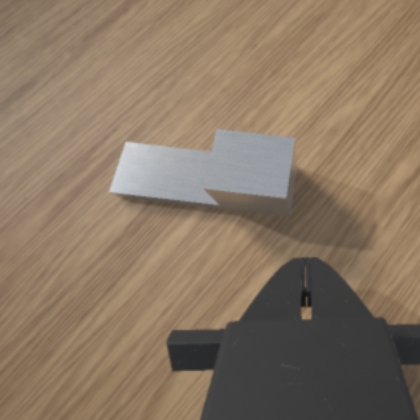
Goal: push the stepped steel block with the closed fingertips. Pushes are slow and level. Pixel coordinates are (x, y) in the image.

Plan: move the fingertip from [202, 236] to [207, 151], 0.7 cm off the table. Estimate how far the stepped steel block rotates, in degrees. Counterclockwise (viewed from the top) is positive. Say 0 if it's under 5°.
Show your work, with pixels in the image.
In the image, it goes mostly up.
The center of mass is at [232, 176]. Projected to the push's height, it's at [235, 181].
The push's line passes left of the center of mass.
Pushing up, left of the center of mass, turns it clockwise.
Answer: -42
